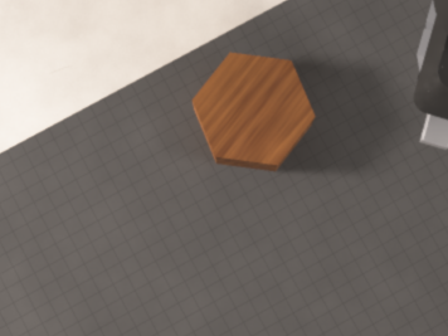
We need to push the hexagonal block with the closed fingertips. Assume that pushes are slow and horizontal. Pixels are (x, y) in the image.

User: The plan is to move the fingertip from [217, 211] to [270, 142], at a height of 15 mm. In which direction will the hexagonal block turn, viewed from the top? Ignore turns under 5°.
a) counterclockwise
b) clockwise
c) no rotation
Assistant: a
